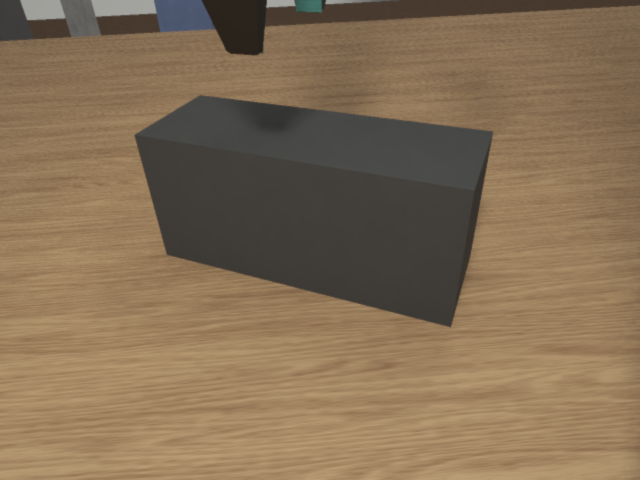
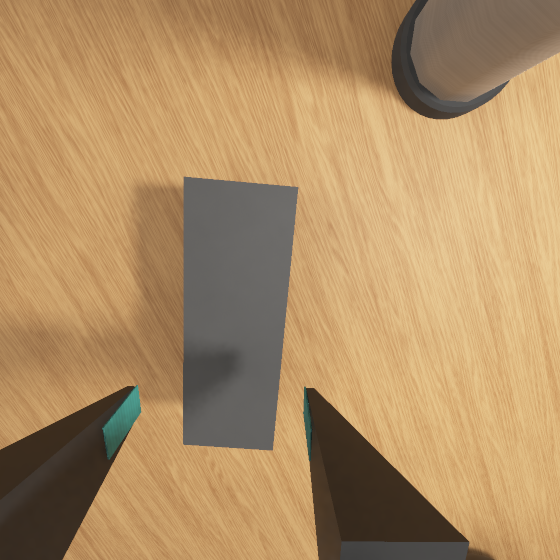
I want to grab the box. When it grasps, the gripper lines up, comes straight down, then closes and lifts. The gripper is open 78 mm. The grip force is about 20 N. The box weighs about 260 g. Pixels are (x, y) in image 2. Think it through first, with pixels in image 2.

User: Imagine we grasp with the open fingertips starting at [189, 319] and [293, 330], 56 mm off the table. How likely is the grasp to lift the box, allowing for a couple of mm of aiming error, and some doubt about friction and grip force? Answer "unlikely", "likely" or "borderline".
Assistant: Way in: clear.
The fingers overlap it by 28 mm from their tips.
Width at the pads: 66 mm
Once gripped, the pads press on it head-on.
Weight: about 260 g
Center of mass: [242, 308], 8 mm horizontally from the middle of where it's gripped
The pads can hold that.
Answer: likely
